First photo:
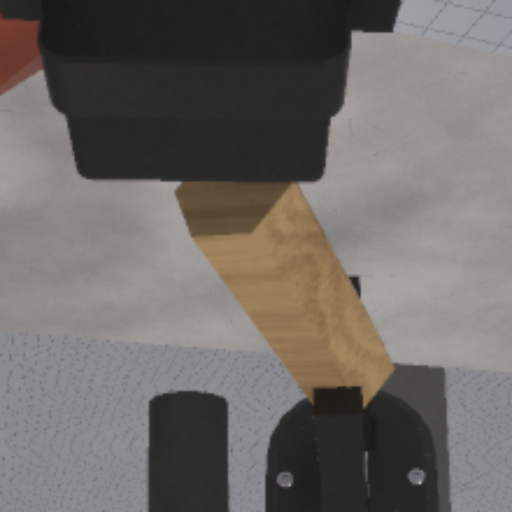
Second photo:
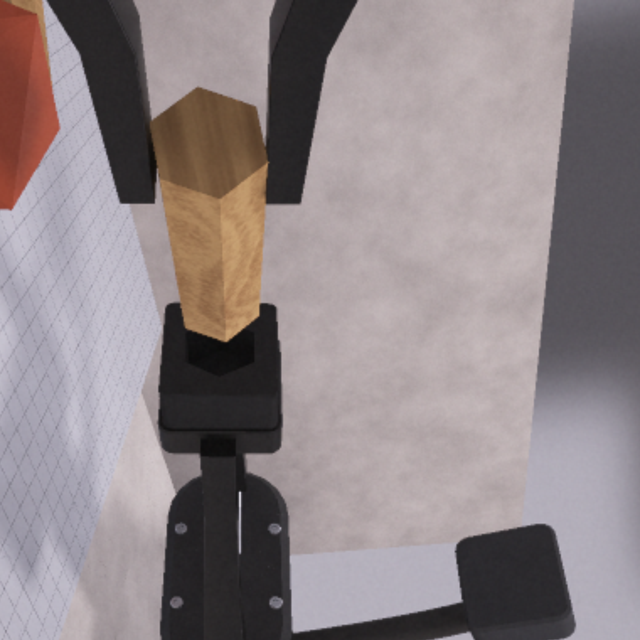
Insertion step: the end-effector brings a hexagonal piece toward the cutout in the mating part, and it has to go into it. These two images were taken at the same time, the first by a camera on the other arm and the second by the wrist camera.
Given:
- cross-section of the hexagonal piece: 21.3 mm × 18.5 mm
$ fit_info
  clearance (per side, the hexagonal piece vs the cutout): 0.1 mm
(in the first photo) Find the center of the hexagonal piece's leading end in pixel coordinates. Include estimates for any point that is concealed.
(232,186)
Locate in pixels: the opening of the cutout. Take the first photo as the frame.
(203,95)
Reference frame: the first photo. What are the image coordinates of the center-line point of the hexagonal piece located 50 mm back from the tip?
(327,339)
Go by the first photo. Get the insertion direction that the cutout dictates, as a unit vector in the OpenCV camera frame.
[0.02, -0.41, -0.91]
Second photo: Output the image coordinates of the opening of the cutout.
(220,346)
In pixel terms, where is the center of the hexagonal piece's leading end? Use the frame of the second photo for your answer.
(218,301)
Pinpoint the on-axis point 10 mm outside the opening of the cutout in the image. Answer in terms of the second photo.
(218,320)
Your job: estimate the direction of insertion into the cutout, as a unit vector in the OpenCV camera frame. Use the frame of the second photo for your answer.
[-0.03, 0.53, 0.85]
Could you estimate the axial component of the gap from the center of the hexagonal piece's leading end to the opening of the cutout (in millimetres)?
20.1 mm
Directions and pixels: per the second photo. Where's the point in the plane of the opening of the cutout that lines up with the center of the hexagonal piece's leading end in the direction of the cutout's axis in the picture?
(220,358)
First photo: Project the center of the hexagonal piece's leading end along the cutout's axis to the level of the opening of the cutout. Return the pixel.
(231,96)
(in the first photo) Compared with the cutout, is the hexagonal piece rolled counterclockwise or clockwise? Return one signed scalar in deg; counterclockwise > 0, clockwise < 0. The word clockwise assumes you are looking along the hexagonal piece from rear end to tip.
11.1
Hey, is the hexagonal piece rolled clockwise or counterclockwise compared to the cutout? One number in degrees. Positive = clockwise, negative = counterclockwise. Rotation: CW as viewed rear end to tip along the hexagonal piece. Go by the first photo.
-11.1
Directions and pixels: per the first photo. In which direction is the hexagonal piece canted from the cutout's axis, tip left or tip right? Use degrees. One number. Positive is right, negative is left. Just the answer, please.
-22.2
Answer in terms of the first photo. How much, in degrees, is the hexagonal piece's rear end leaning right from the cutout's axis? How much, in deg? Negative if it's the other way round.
22.2
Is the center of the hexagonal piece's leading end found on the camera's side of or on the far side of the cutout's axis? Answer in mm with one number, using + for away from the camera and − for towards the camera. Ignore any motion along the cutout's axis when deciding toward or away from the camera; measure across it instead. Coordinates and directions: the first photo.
-0.4
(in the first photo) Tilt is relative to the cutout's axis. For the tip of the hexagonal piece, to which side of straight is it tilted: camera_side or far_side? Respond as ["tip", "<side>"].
["tip", "far_side"]
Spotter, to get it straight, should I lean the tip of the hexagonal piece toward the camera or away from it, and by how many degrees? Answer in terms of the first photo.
Toward the camera, 1.6°
